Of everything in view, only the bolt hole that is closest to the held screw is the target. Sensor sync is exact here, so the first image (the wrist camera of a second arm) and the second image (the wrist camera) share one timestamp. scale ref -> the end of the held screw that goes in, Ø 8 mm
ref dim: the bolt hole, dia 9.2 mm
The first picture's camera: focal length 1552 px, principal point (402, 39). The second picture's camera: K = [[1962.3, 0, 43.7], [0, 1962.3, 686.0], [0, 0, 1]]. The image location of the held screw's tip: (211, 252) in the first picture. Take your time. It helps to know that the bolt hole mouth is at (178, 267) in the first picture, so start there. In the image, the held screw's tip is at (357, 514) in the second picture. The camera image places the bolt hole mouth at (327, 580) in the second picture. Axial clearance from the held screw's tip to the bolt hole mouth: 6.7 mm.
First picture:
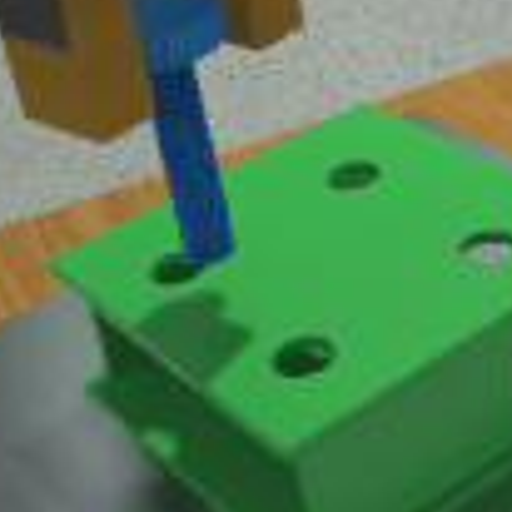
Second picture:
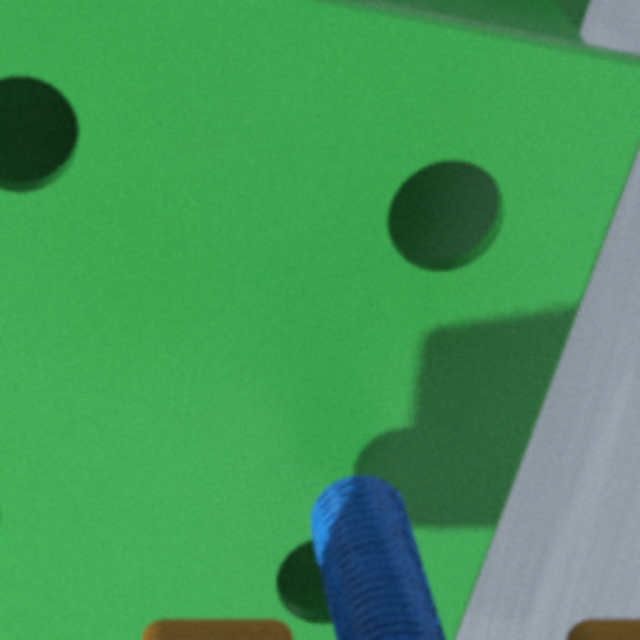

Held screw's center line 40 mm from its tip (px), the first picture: (152, 10)
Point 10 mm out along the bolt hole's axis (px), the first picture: (164, 213)
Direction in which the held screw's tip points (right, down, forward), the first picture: [0.15, 0.89, 0.42]
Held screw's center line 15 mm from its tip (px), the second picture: (382, 611)
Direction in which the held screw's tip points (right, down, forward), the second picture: [0.00, -0.57, 0.82]
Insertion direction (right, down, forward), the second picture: [0.00, -0.57, 0.82]
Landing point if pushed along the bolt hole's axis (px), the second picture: (346, 476)
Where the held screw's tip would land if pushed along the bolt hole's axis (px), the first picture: (220, 288)
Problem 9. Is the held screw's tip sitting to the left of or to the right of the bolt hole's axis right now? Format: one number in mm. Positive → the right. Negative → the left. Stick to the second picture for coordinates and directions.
3.8
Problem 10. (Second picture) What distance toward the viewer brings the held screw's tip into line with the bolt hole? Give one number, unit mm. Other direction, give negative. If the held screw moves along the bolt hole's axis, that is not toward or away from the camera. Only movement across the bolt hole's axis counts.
-9.9
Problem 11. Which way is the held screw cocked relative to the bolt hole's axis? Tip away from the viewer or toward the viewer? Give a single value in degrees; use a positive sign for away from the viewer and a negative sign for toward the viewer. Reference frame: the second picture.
0.0
